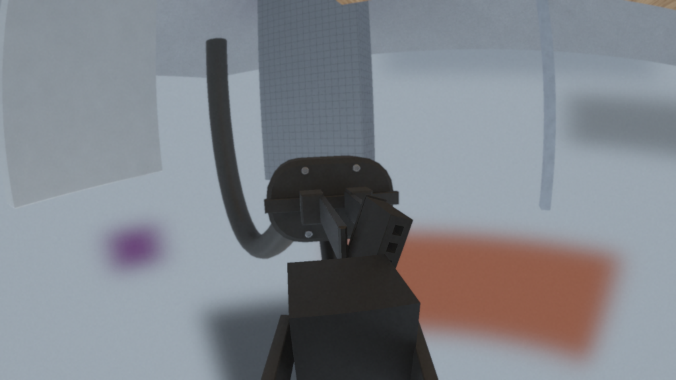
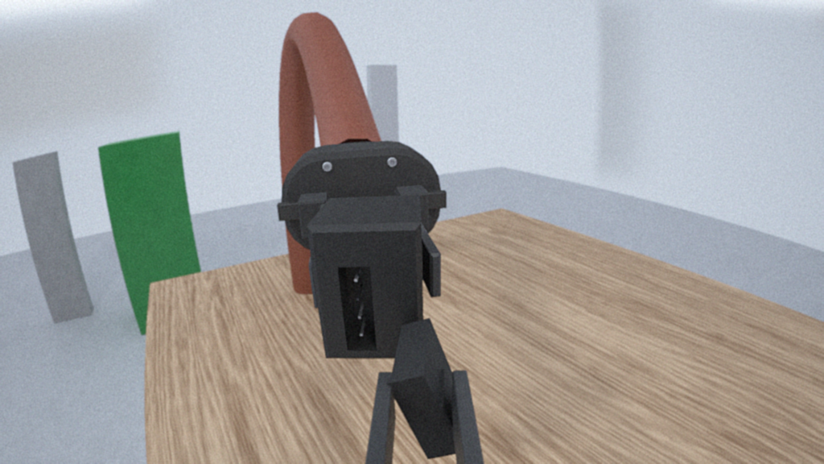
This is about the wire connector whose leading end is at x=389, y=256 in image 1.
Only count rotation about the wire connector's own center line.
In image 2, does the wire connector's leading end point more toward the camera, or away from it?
away
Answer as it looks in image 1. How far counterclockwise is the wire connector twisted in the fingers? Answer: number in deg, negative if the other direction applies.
-19
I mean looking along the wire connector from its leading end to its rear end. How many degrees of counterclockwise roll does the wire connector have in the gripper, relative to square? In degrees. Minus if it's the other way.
-19
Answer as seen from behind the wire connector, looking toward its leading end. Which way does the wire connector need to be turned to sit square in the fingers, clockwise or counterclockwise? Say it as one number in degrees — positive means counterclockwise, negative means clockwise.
-19
